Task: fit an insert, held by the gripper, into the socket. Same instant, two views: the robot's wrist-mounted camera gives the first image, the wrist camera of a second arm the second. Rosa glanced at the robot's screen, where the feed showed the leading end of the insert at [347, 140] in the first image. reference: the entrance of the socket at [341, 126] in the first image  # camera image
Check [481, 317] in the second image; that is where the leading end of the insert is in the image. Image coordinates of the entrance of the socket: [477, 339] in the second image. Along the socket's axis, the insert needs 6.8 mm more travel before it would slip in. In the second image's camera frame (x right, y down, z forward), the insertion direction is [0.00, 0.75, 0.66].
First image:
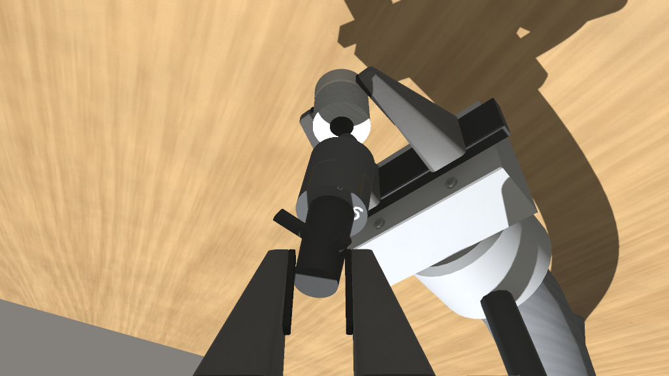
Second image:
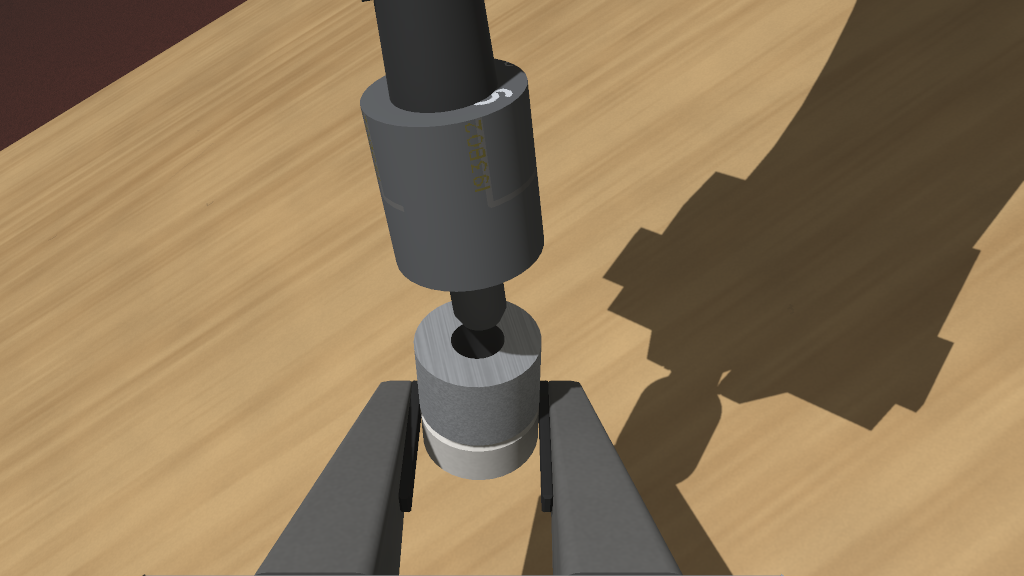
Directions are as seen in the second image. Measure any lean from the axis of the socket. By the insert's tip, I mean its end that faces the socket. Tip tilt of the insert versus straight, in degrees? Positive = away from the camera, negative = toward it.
-5.5°
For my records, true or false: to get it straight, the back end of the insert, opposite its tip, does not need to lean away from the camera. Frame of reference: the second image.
True
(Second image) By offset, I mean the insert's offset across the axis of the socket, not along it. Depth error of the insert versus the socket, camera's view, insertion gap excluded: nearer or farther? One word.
nearer
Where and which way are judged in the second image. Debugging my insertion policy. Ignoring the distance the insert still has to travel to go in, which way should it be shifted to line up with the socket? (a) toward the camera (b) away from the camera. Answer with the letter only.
b
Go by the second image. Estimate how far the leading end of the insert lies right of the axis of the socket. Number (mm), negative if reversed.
+0.7
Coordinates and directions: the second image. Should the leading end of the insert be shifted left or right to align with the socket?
left
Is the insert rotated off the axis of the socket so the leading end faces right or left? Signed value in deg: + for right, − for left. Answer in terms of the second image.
+6.3
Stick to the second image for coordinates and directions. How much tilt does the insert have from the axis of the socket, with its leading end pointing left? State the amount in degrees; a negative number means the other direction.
-6.3
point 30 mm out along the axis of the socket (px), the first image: [342, 180]
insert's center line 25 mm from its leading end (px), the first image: [337, 186]
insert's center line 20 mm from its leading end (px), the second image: [463, 205]
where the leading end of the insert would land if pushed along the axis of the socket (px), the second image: [482, 348]
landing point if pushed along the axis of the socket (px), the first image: [347, 129]
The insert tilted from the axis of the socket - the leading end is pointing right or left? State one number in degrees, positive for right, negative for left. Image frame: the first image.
+8.3
